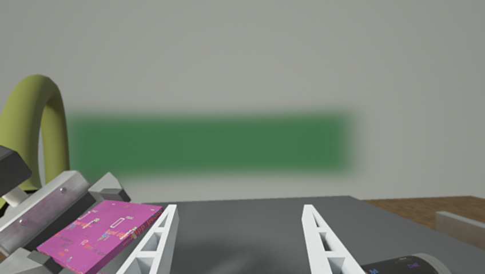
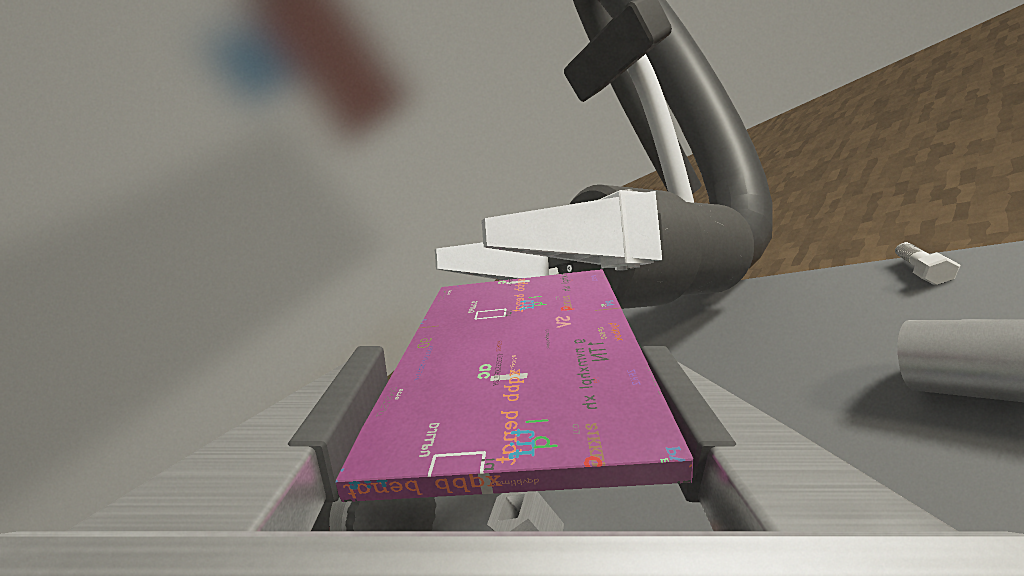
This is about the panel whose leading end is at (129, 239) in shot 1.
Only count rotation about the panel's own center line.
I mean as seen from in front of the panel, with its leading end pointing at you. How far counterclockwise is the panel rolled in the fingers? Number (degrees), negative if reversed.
-8
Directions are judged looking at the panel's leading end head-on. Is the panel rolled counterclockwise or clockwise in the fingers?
clockwise
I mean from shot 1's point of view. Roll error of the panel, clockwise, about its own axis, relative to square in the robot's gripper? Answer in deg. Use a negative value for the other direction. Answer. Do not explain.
8
